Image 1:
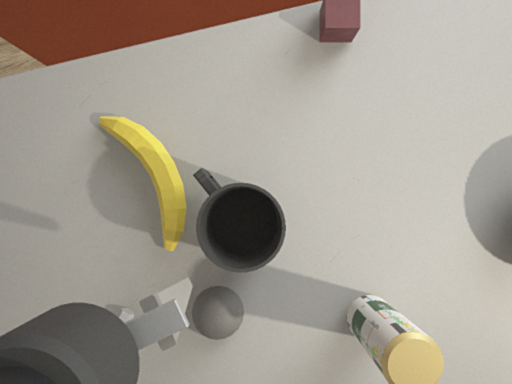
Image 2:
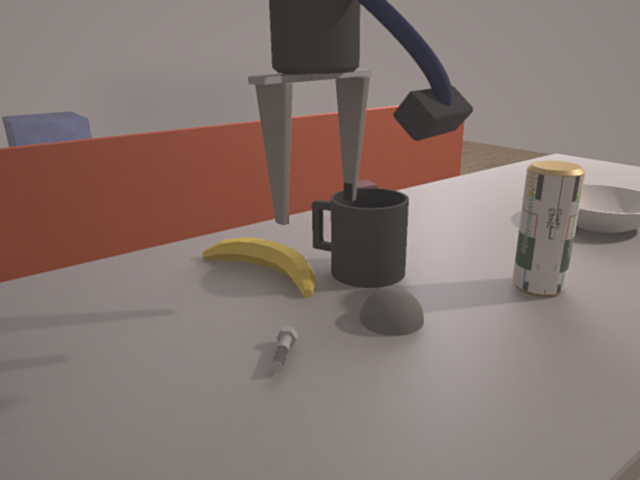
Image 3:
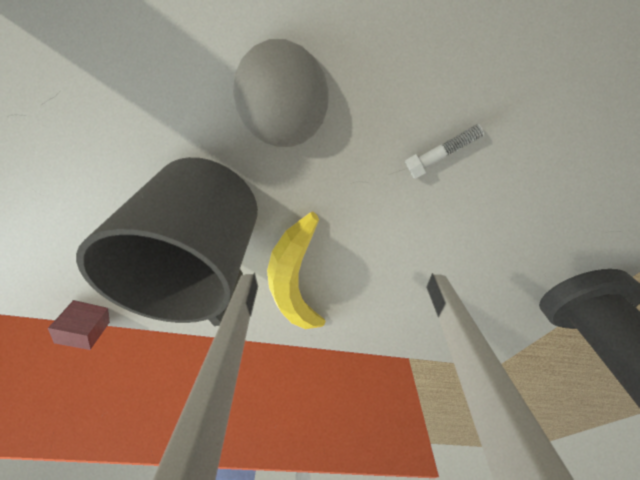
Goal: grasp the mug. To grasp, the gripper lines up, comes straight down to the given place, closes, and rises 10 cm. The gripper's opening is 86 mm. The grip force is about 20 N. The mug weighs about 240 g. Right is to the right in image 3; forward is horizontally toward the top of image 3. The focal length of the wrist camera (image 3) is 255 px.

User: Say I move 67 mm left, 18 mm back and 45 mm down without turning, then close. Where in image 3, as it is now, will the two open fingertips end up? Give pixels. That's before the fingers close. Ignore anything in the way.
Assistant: (176, 246) and (302, 246)

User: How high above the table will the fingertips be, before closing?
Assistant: 62 mm

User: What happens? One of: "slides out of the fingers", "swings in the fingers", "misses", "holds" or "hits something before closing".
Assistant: holds

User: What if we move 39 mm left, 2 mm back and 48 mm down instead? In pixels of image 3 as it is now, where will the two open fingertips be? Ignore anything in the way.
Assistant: (211, 224) and (343, 224)

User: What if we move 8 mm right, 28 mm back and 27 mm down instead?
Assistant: (284, 277) and (416, 277)
